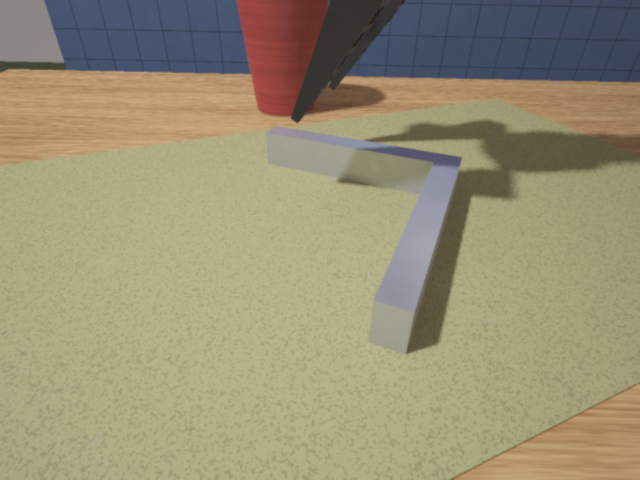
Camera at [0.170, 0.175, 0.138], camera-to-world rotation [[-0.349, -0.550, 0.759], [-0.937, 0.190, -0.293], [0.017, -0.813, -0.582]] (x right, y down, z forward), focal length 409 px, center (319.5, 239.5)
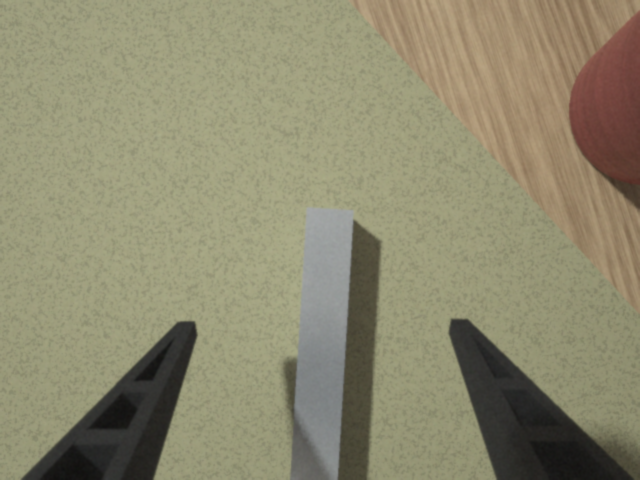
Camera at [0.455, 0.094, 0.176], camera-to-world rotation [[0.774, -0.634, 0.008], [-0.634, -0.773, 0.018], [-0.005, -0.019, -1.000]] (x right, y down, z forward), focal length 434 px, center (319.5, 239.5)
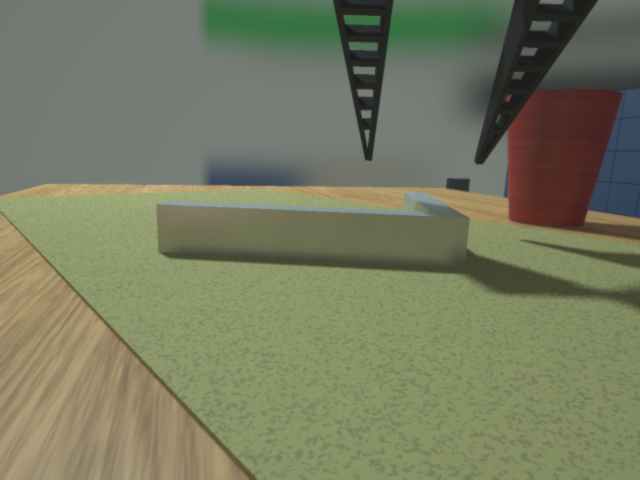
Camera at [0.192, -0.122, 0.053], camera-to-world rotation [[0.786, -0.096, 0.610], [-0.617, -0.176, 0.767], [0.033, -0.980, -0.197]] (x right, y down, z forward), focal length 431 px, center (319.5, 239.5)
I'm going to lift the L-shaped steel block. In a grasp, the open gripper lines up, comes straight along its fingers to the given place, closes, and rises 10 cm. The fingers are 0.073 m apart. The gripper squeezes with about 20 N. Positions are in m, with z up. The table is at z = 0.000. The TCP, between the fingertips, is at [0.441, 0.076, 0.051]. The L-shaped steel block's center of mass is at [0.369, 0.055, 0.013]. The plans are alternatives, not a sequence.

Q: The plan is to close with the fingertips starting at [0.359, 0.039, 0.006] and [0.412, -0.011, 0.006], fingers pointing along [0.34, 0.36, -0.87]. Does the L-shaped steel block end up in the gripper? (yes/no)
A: no

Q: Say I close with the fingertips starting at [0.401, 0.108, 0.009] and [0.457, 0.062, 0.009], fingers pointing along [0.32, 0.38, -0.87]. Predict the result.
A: It swings in the fingers, since they grip too far from its center of mass.

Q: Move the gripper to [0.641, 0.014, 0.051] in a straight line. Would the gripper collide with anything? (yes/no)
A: yes

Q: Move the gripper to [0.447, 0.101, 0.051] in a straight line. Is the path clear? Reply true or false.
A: true

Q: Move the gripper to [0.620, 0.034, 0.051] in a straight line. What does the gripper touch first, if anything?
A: The cup
